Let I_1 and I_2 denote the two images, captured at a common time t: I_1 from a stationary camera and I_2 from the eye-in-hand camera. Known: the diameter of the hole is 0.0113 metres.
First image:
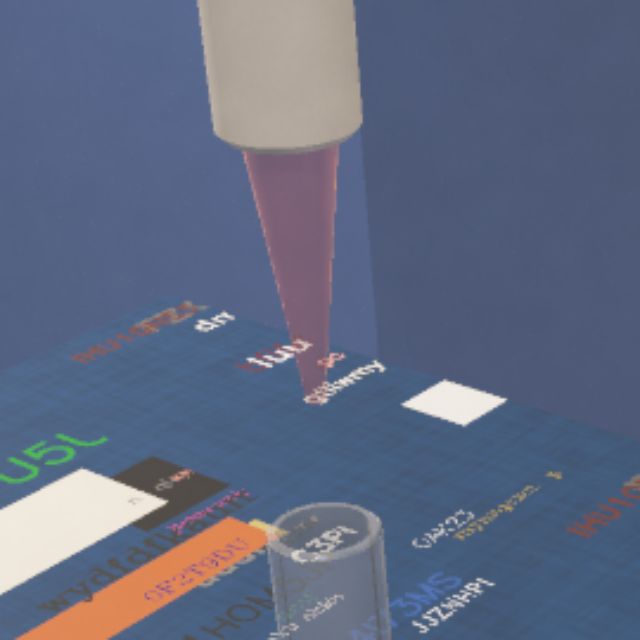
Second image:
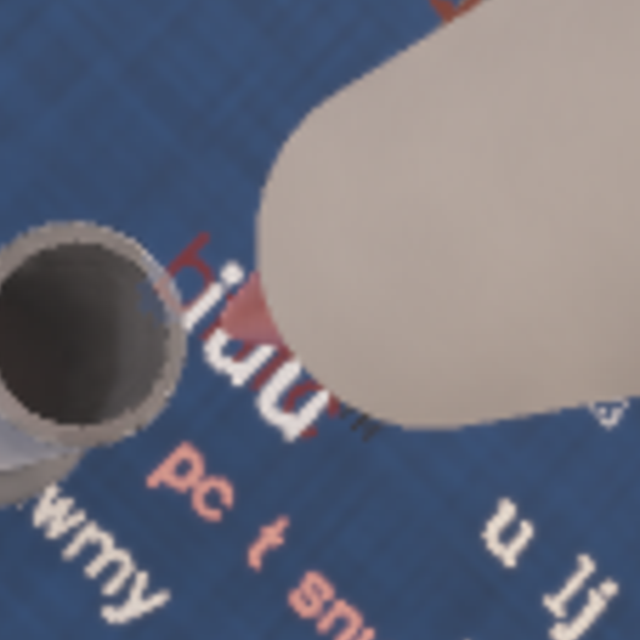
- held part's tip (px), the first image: (316, 400)
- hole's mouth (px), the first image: (324, 528)
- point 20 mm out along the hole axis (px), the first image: (307, 374)
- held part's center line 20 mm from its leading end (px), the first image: (299, 237)
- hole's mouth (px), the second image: (79, 334)
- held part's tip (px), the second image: (238, 321)
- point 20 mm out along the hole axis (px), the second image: (155, 298)
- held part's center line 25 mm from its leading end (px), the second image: (375, 269)
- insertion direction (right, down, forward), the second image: [-0.26, 0.02, 0.97]
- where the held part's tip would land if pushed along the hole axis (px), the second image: (179, 343)
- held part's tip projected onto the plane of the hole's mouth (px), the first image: (326, 502)
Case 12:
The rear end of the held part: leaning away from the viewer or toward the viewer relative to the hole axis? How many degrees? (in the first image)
0 degrees
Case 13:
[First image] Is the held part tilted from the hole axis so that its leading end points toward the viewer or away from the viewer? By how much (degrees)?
0 degrees
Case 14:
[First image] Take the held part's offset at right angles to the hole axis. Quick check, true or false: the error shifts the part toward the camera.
False
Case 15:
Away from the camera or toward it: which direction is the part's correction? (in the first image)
Toward the camera.
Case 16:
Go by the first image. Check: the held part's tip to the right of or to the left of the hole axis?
right
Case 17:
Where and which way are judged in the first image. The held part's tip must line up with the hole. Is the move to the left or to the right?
left
